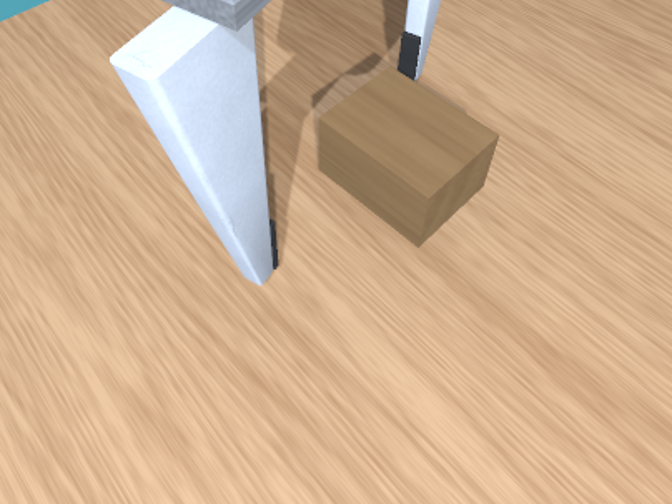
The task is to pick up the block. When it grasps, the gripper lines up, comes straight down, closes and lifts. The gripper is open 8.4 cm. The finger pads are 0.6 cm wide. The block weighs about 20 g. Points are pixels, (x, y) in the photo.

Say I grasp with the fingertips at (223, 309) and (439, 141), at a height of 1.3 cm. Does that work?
No.
